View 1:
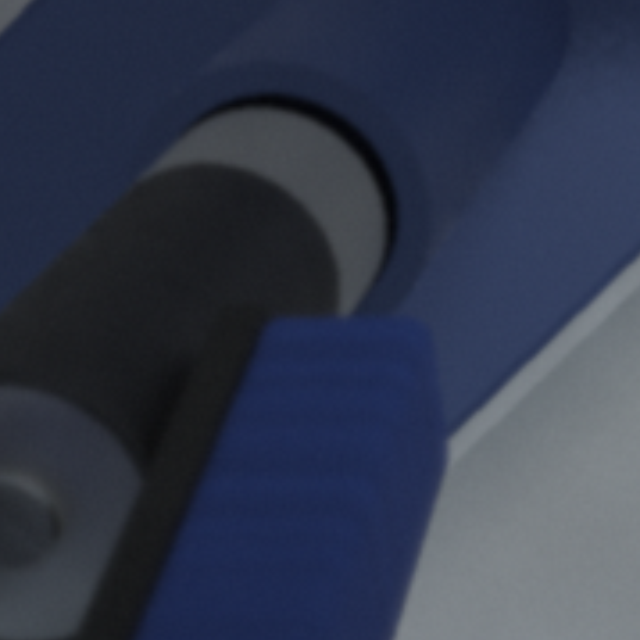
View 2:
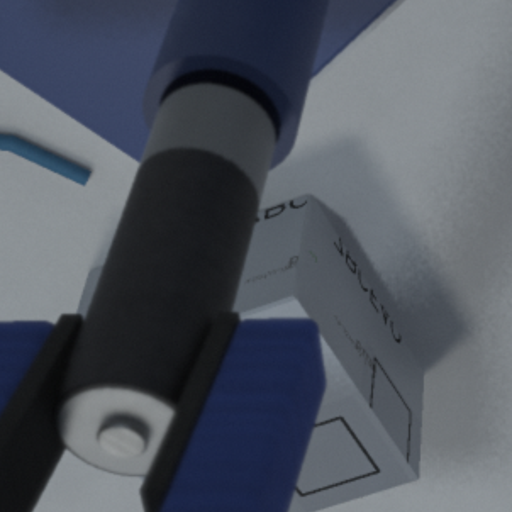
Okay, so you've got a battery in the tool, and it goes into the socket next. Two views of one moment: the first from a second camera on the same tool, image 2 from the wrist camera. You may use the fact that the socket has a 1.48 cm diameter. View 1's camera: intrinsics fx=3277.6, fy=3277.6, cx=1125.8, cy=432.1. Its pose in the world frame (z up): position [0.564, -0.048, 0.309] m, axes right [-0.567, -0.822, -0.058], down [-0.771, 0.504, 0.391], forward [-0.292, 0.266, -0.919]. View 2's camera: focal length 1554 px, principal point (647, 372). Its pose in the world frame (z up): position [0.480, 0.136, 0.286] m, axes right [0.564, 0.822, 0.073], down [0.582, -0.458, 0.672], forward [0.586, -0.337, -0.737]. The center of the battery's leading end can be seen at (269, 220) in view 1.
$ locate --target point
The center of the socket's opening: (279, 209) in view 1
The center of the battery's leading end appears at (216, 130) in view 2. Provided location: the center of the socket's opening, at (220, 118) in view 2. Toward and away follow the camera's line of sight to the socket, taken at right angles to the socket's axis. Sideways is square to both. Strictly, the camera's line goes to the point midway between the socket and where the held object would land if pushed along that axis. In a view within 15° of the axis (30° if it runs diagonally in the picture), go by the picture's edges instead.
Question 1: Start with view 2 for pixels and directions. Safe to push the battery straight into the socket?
Yes. It's lined up and straight, so slide it straight in.

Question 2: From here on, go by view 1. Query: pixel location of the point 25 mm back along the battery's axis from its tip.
(158, 348)

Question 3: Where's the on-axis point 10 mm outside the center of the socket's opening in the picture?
(239, 255)

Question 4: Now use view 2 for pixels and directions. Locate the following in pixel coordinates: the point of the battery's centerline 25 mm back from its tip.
(175, 266)

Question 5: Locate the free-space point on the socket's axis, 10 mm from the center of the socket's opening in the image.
(205, 169)

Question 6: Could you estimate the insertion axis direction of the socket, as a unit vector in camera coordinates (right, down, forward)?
[-0.01, -0.72, 0.70]

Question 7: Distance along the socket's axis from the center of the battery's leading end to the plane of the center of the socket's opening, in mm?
2.5 mm

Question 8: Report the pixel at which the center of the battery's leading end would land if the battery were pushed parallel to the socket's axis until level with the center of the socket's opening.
(220, 118)

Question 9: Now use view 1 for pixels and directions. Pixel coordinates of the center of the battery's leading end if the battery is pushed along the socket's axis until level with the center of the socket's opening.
(279, 209)
